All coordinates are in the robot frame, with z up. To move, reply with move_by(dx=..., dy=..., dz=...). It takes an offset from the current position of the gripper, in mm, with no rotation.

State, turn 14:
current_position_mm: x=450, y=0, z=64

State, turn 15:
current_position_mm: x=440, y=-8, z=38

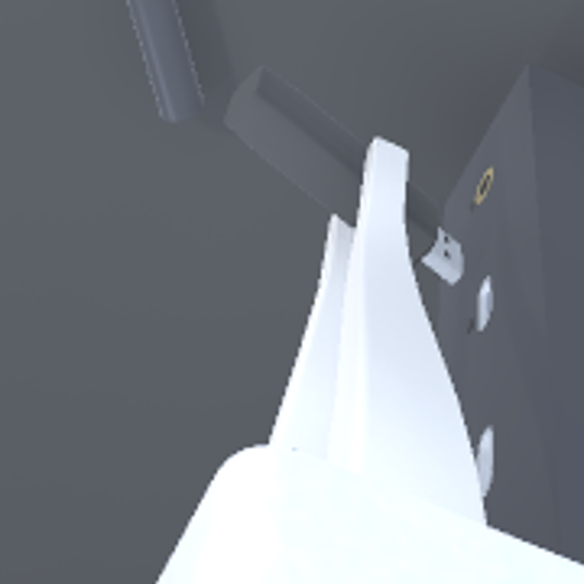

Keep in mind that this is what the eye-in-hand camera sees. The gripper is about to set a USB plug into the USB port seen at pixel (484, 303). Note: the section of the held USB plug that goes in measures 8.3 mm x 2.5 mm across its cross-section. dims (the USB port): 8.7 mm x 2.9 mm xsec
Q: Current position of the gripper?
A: x=440, y=-8, z=38
